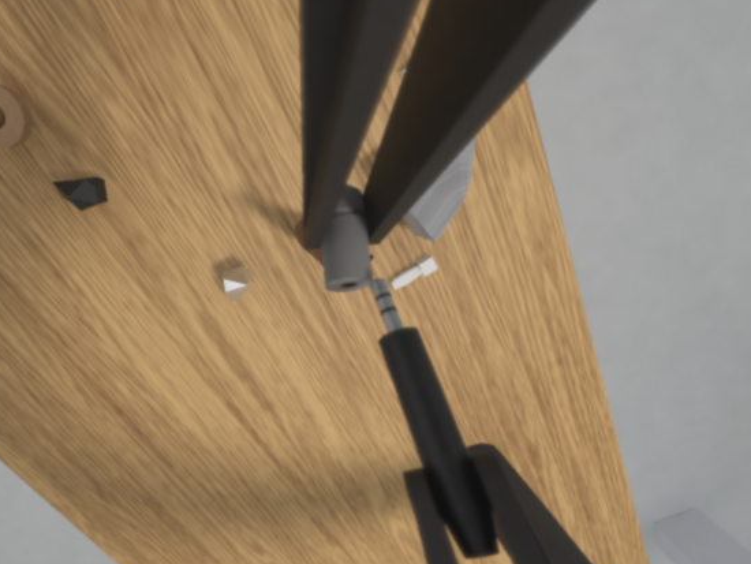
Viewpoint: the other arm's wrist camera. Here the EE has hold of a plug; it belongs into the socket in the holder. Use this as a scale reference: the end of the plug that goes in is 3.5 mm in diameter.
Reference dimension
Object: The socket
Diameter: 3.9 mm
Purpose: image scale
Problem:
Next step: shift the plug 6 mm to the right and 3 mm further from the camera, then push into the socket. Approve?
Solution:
No. That move goes the wrong way. Tilt the plug's back end 11.0 deg to the left and 11.9 deg further from the camera, pivoting on its tip. Move the plug 6 mm to the left and 3 mm further from the camera. Then push it straight in.
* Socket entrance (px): (348, 284)
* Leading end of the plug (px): (376, 280)
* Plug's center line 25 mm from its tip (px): (417, 386)
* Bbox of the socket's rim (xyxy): [340, 282, 357, 287]
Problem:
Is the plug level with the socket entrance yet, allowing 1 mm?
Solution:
Yes
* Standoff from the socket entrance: 1 mm
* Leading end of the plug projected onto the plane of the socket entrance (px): (376, 276)
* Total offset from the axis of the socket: 7 mm
